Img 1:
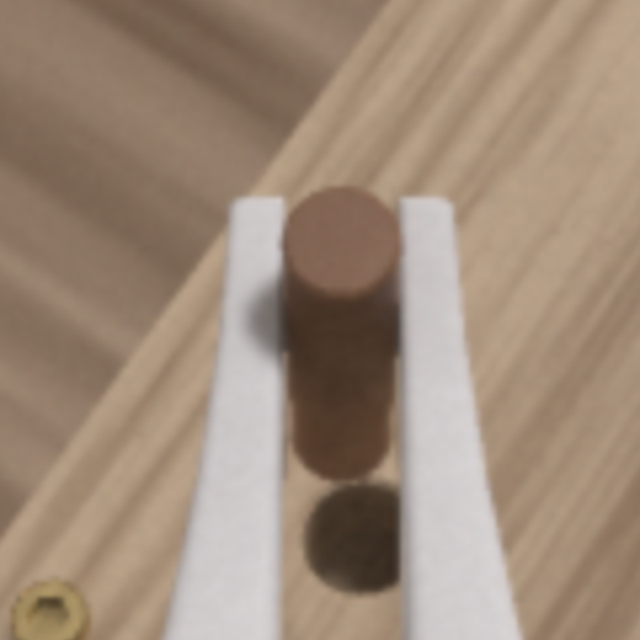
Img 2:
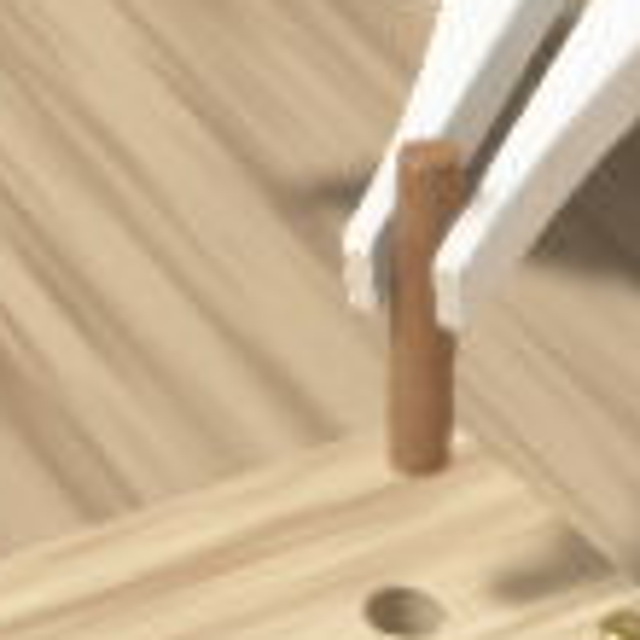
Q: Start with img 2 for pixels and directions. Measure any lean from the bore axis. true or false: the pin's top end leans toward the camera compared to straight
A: false

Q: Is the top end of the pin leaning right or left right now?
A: Left

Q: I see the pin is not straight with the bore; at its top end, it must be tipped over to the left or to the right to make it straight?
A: It must be tipped to the right.

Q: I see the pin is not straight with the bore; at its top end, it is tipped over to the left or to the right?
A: It is tipped to the left.
